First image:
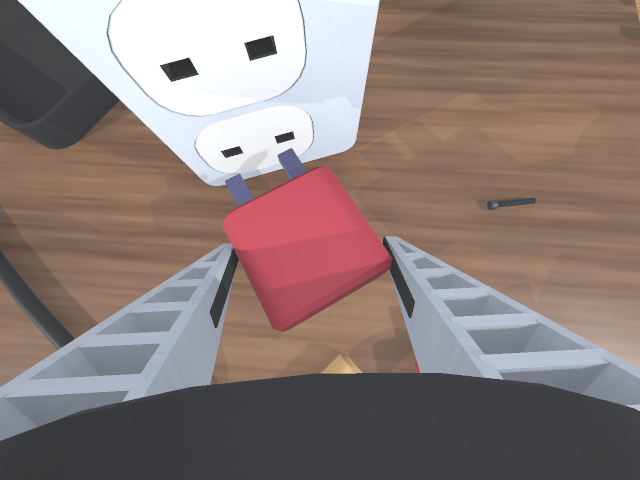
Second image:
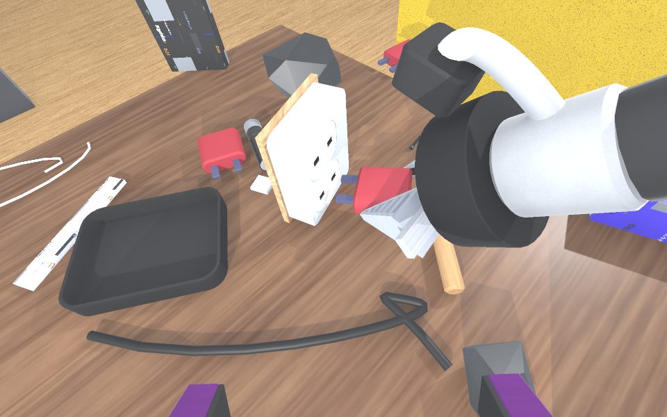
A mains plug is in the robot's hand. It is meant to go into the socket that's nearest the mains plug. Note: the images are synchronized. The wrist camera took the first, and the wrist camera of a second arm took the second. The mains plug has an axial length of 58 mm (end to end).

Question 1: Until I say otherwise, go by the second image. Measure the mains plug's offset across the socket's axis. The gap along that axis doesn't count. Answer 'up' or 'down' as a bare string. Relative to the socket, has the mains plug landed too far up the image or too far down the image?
up

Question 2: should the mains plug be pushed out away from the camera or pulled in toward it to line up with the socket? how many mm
pushed out away from the camera, 3.7 mm

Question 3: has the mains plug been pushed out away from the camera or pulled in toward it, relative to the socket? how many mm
pulled in toward the camera, 3.7 mm

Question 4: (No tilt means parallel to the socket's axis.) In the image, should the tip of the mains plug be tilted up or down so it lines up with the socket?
up

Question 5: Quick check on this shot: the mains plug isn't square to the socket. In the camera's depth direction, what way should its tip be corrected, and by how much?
Away from the camera, 4°

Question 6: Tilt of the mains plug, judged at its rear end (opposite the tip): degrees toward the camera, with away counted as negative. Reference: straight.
-4°

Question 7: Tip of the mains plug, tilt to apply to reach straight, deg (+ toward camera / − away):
-4°
